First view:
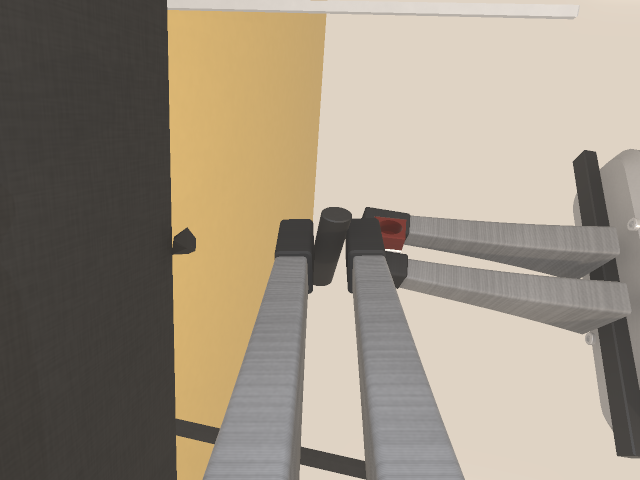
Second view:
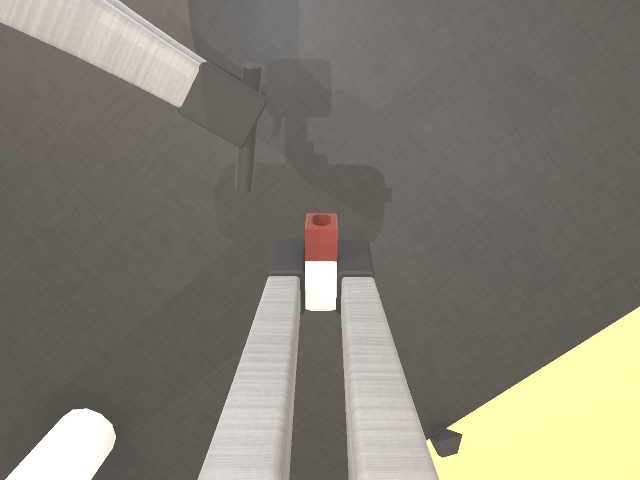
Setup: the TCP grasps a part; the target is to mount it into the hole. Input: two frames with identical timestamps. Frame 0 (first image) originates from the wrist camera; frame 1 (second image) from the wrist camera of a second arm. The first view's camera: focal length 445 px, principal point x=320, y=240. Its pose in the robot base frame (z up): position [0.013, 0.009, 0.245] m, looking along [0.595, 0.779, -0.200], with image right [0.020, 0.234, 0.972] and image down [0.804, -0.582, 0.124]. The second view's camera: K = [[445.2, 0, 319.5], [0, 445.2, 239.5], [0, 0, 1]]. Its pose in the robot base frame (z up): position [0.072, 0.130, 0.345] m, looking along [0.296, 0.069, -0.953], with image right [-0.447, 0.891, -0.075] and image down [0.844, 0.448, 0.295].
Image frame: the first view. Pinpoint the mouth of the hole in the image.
x=389, y=227
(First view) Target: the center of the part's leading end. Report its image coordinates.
x=319, y=279
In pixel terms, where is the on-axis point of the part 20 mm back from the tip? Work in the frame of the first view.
x=328, y=245
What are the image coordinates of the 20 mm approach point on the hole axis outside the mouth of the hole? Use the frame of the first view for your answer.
x=397, y=195
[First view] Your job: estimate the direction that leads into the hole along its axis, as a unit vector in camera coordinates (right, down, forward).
[0.03, 0.46, 0.89]
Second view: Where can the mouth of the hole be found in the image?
x=321, y=219
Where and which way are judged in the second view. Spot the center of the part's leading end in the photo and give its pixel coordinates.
x=243, y=188
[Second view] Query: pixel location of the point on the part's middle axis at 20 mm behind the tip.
x=248, y=121
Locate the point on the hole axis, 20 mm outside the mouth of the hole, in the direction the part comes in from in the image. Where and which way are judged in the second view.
x=322, y=139
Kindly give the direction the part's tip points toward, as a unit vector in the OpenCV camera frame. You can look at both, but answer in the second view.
[-0.15, 0.85, 0.51]
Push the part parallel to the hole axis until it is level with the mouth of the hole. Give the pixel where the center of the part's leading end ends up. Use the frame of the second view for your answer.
x=244, y=194
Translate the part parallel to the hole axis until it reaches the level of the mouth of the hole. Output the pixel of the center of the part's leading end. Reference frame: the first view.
x=319, y=281
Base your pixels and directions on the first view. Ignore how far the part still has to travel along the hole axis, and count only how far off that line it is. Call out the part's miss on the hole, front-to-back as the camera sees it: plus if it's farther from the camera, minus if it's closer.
-23 mm
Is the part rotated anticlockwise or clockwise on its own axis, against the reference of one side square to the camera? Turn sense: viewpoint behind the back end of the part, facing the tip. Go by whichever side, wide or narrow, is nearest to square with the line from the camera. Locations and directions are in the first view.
anticlockwise
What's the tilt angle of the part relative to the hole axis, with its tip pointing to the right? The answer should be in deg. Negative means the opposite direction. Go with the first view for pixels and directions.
-8
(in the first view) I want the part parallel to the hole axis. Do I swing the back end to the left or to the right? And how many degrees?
8 degrees left
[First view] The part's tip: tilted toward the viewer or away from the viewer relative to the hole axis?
toward
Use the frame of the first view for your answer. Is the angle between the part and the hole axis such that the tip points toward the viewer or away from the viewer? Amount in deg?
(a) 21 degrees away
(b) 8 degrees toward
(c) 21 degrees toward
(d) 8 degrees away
b
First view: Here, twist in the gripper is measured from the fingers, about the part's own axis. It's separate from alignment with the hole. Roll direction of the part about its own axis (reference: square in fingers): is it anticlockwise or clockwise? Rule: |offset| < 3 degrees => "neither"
neither
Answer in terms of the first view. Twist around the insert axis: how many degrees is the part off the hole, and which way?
8°, counterclockwise
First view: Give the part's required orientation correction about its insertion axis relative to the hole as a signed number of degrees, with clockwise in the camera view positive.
8°
